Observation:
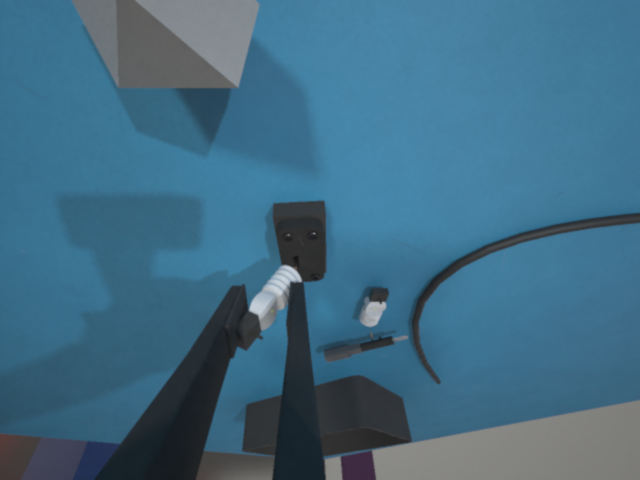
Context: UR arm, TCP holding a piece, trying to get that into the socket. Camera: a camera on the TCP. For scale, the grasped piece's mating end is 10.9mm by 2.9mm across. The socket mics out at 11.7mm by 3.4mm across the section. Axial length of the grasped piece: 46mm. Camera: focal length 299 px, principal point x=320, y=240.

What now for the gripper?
Tilt the piece's rear end 30 degrees right and 7 degrees away from the camera, pivoting on its tip. Move the piece 5 mm away from the camera. Then guide it straight in.
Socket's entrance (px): x=295, y=262
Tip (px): x=295, y=270
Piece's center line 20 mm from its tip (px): x=274, y=297
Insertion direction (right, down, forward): [-0.06, -0.73, 0.68]
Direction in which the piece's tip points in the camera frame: [0.44, -0.56, 0.70]
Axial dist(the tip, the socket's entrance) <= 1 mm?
No
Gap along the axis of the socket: 9 mm
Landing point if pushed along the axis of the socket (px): x=295, y=256
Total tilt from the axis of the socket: 30 degrees
